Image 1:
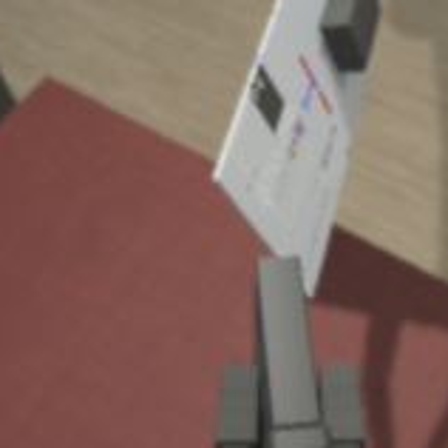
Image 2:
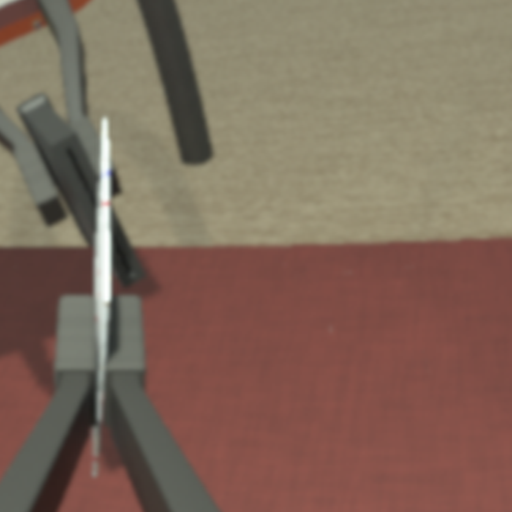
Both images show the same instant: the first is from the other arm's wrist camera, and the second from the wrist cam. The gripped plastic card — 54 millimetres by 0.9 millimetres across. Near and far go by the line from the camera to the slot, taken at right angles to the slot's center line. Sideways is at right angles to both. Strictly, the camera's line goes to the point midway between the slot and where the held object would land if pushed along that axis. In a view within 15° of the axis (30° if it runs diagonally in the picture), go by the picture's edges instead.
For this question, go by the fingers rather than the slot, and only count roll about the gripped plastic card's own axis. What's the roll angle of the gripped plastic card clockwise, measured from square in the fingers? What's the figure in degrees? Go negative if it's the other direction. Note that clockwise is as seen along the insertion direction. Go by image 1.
2.7
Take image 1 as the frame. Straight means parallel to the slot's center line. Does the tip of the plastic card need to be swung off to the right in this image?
Yes.
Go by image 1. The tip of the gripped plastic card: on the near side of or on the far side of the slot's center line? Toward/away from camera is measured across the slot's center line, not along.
near side
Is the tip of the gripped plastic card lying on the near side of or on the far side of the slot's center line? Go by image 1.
near side
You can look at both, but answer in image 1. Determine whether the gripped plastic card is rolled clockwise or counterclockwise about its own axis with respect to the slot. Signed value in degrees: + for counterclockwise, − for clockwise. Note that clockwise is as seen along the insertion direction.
-26.0
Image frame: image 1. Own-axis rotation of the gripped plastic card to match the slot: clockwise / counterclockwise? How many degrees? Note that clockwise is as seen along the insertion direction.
counterclockwise, 26.0°
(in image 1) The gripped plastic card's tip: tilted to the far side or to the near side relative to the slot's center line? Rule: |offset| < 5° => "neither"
neither
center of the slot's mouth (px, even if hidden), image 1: (273, 321)
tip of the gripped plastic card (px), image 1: (267, 246)
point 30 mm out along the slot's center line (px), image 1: (262, 215)
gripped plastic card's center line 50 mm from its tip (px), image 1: (315, 84)
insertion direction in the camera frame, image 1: [0.11, 0.84, -0.54]
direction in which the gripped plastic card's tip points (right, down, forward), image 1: [-0.24, 0.83, -0.50]
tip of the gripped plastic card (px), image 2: (100, 199)
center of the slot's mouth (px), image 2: (101, 215)
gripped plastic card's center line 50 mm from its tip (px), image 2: (100, 297)
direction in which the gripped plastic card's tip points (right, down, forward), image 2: [-0.01, -0.44, 0.90]
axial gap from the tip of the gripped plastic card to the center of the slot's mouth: 12.9 mm
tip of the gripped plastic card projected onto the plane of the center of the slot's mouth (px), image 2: (87, 183)
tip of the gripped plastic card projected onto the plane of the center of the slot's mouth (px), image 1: (273, 296)
